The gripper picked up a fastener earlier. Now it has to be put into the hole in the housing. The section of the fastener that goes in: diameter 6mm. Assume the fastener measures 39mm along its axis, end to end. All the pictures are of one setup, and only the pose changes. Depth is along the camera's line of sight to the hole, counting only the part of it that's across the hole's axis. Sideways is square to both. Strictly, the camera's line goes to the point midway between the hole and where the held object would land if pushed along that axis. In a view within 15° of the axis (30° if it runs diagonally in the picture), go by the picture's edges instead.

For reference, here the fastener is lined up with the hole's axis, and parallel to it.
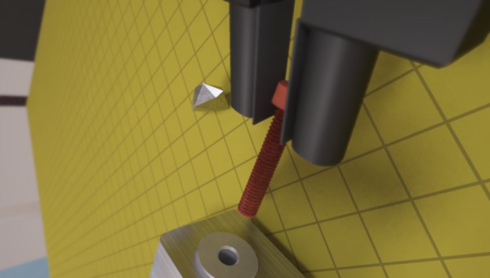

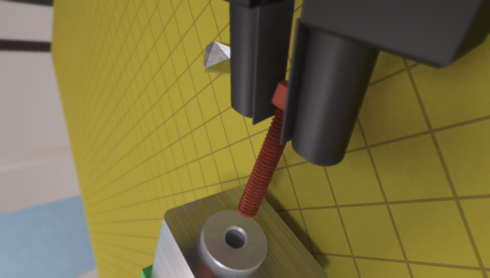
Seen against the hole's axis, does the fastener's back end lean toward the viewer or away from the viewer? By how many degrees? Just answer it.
11° away
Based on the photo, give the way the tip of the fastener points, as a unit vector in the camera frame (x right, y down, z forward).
[-0.31, 0.87, 0.39]
